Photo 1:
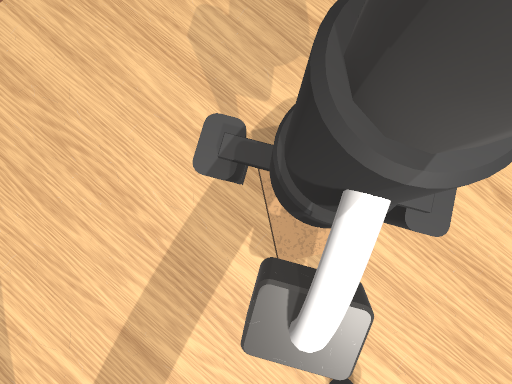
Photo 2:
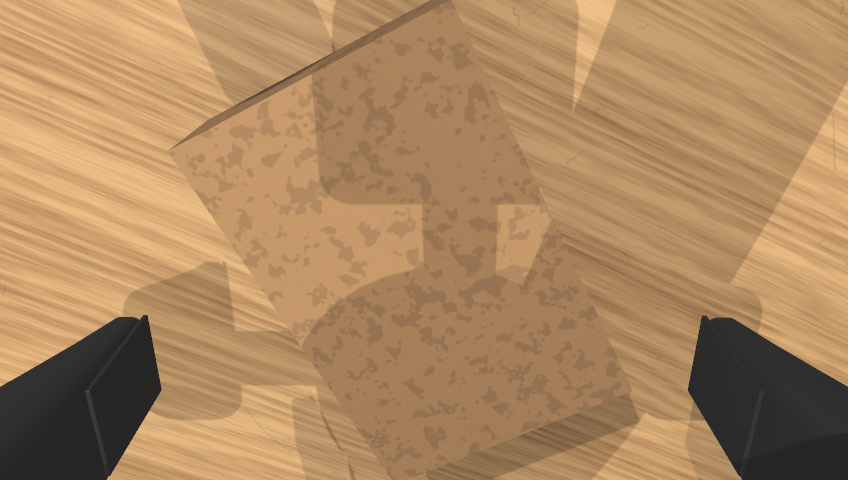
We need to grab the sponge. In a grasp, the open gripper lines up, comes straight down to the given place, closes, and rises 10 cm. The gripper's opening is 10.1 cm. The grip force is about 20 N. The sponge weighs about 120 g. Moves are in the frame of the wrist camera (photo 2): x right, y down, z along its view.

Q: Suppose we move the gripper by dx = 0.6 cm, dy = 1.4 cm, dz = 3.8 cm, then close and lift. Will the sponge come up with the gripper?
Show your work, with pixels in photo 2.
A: Open fingertips: [244, 382] and [656, 383]
Their height above the table: 1.6 cm
Way in: clear.
The fingers overlap it by 1.0 cm from their tips.
Width at the pads: 6.9 cm
Once gripped, the pads press on it about 10° from head-on.
Weight: about 120 g
Center of mass: [419, 254], 3.5 cm horizontally from the middle of where it's gripped
The pads can hold that.
Answer: Yes.

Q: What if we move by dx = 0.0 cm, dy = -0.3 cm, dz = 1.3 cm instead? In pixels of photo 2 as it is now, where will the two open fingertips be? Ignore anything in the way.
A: [180, 327] and [668, 327]
